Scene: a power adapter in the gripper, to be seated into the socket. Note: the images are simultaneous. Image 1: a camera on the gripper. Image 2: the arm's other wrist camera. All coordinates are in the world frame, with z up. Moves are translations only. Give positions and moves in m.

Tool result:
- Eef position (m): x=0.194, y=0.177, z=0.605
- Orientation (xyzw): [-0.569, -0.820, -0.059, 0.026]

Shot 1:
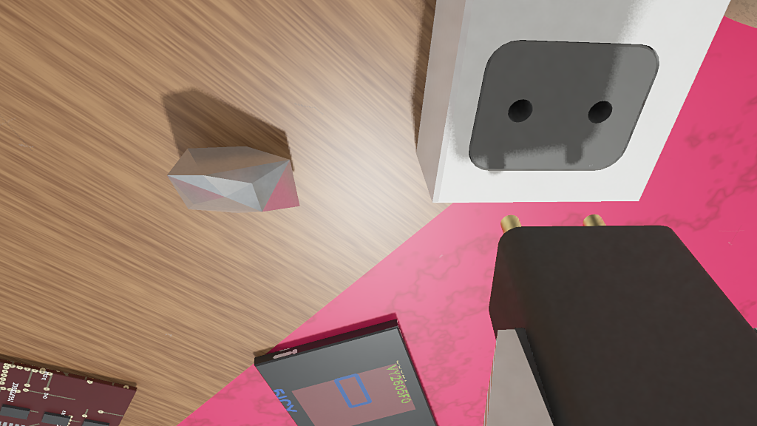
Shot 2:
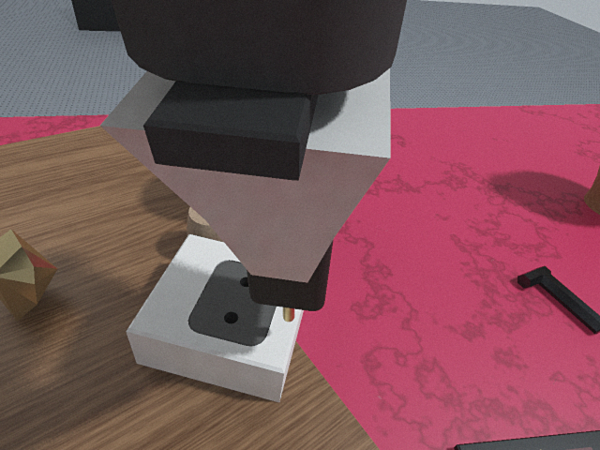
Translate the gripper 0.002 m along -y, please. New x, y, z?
x=0.194, y=0.175, z=0.605

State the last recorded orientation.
[-0.569, -0.820, -0.059, 0.026]
